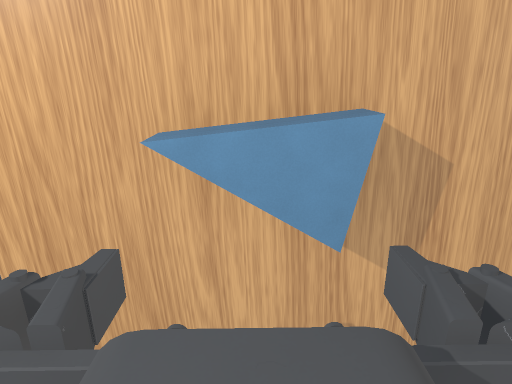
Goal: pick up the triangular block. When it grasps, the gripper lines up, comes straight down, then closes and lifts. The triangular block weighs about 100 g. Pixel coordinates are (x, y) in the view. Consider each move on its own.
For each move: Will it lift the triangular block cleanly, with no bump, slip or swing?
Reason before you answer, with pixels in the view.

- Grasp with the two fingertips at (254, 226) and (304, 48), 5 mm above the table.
Way in: clear.
The fingers overlap it by 26 mm from their tips.
Width at the pads: 49 mm
Once gripped, the pads press on it about 20° from head-on.
Weight: about 100 g
Center of mass: (286, 165), 6 mm horizontally from the middle of where it's gripped
The pads can hold that.
Answer: Yes

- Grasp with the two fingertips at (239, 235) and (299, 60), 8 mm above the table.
Way in: clear.
The fingers overlap it by 24 mm from their tips.
Width at the pads: 45 mm
Once gripped, the pads press on it about 20° from head-on.
Weight: about 100 g
Center of mass: (286, 165), 10 mm horizontally from the middle of where it's gripped
The pads can hold that.
Answer: Yes

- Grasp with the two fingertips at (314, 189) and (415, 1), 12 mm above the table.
Way in: a finger hits the triangular block at (339, 211).
Answer: No

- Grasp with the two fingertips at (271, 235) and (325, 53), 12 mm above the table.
Way in: clear.
The fingers overlap it by 20 mm from their tips.
Width at the pads: 55 mm
Once gripped, the pads press on it about 20° from head-on.
Weight: about 100 g
Center of mass: (286, 165), 4 mm horizontally from the middle of where it's gripped
The pads can hold that.
Answer: Yes

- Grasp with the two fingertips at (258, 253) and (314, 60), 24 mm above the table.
Way in: clear.
The fingers overlap it by 8 mm from their tips.
Width at the pads: 50 mm
Once gripped, the pads press on it about 20° from head-on.
Weight: about 100 g
Center of mass: (286, 165), 3 mm horizontally from the middle of where it's gripped
The pads can hold that.
Answer: Yes
